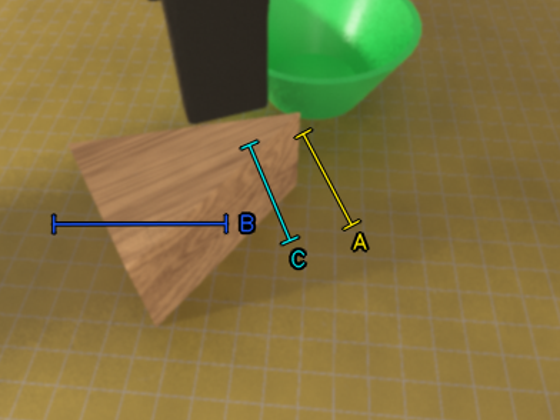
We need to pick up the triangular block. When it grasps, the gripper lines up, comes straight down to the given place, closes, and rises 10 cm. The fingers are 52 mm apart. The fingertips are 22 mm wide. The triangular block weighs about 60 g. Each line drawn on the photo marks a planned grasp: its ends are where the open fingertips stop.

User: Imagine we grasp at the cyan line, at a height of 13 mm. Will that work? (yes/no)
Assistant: yes
